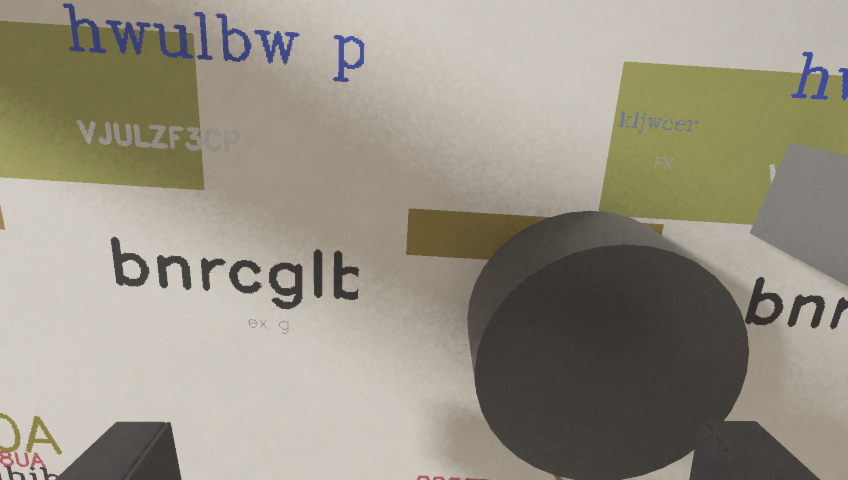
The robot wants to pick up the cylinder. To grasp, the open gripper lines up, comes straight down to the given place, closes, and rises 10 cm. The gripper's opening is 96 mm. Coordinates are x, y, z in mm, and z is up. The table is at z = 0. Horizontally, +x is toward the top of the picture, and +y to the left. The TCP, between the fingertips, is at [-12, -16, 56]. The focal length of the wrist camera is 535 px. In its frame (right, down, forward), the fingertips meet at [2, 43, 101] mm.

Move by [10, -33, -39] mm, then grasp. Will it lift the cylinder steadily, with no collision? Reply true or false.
true

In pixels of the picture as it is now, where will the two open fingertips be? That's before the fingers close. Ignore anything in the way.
[372, 323] and [758, 322]
